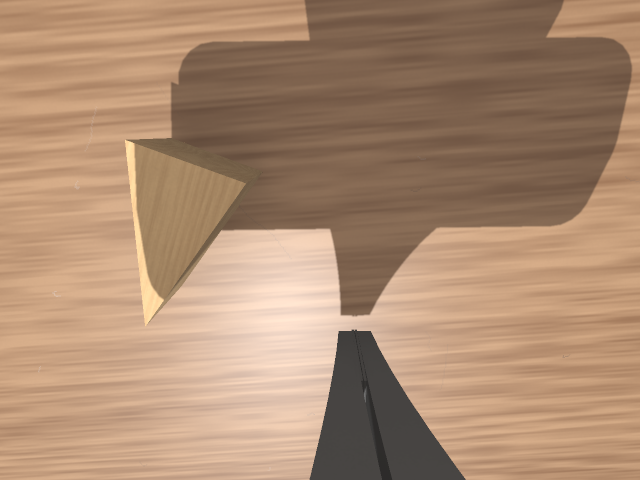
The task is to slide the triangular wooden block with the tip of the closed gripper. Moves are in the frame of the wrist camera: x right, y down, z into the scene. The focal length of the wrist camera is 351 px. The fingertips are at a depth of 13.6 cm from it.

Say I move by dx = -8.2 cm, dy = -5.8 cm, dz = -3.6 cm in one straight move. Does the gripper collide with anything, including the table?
Yes.
